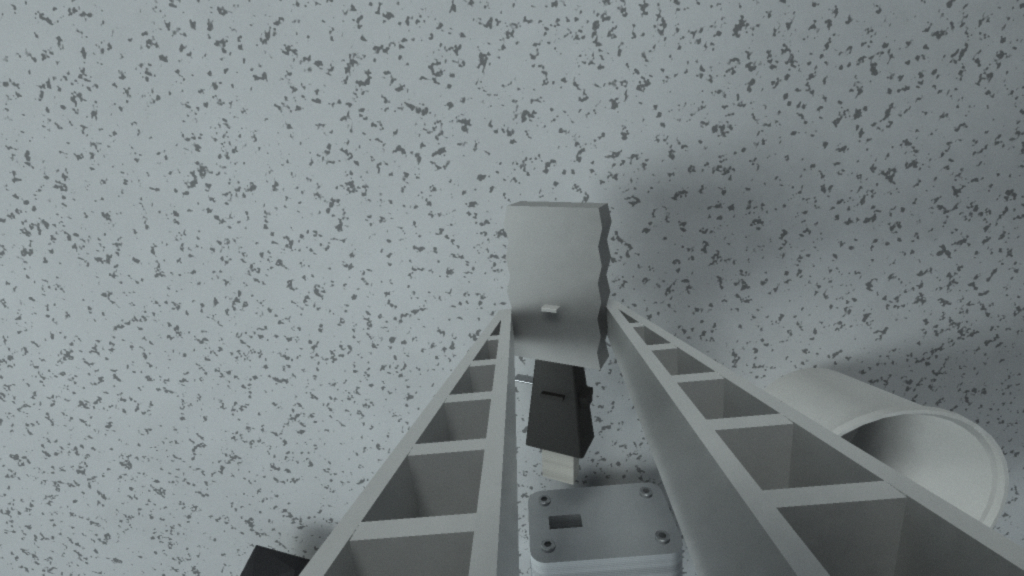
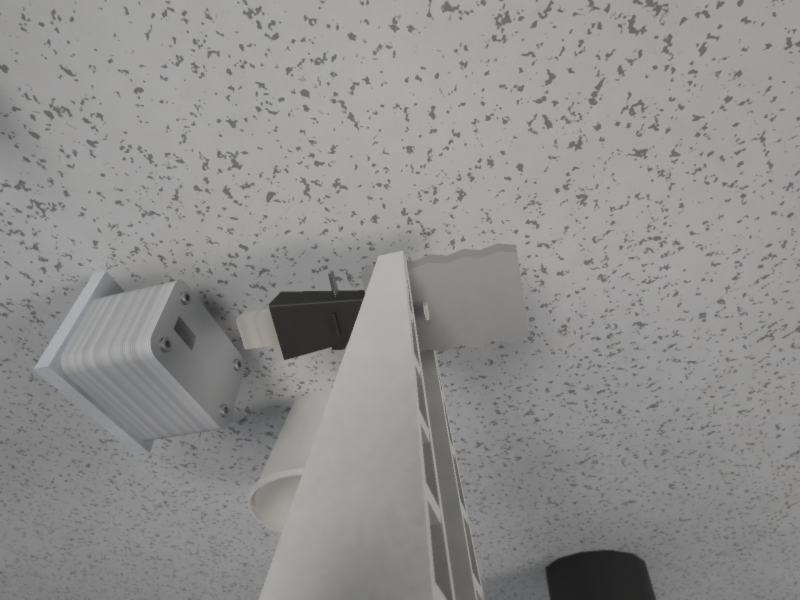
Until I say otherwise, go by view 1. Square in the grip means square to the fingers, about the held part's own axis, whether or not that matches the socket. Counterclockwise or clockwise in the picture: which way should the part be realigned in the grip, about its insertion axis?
counterclockwise
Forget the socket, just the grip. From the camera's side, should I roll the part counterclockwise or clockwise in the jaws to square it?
counterclockwise
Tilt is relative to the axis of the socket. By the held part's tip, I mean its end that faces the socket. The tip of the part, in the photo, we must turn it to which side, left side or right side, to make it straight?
right
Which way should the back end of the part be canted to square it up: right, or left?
It should be canted left.
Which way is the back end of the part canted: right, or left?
It's canted right.
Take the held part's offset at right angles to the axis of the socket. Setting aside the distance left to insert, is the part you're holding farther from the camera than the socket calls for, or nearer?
Nearer
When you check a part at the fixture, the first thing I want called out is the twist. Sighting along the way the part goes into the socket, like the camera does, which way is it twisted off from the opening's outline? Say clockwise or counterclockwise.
clockwise
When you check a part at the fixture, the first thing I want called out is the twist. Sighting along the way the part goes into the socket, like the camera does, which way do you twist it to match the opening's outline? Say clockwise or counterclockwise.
counterclockwise
